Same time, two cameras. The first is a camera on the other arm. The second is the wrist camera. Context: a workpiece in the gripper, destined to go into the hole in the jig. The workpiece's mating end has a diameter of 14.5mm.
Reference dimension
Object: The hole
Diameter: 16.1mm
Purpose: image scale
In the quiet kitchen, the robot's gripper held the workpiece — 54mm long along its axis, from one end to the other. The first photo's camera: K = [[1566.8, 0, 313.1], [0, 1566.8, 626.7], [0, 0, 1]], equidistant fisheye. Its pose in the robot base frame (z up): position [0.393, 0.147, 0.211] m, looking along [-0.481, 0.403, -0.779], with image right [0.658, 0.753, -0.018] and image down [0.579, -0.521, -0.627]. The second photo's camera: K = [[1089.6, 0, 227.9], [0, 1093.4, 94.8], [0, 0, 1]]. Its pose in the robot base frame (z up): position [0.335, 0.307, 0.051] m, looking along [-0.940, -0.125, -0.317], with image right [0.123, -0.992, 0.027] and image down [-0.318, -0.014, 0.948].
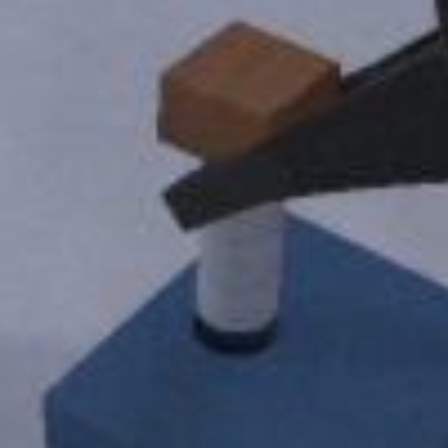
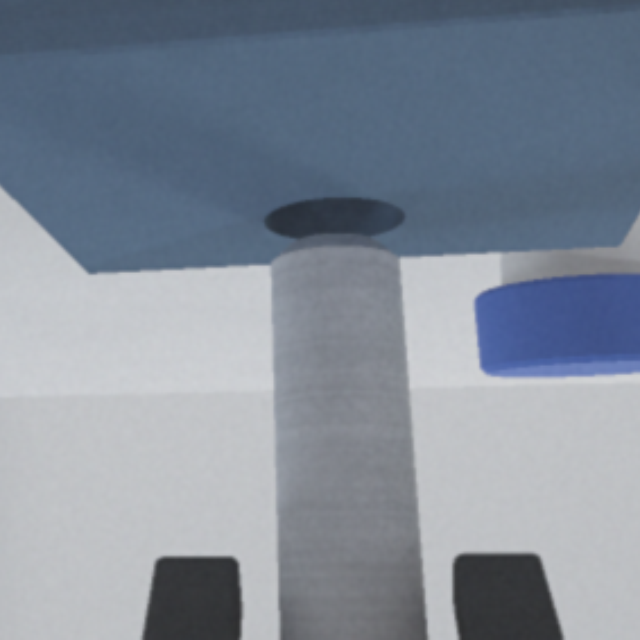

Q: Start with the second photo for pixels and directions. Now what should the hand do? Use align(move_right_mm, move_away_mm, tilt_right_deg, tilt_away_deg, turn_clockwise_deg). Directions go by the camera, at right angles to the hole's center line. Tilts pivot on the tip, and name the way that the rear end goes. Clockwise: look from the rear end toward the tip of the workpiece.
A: align(0.2, -0.1, 0, 0, 0)
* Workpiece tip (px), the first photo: [236, 312]
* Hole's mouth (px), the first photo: [235, 325]
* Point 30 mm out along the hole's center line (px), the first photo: [242, 198]
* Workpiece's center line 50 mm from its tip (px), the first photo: [249, 87]
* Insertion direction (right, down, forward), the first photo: [-0.07, 0.58, 0.81]
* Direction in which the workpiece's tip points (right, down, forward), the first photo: [-0.08, 0.58, 0.81]
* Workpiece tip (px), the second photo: [334, 247]
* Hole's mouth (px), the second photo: [334, 220]
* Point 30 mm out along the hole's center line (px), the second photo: [349, 501]
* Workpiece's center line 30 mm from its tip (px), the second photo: [348, 534]
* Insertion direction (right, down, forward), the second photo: [-0.01, -0.91, 0.42]
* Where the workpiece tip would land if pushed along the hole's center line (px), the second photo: [332, 220]
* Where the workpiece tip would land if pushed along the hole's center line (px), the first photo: [236, 325]
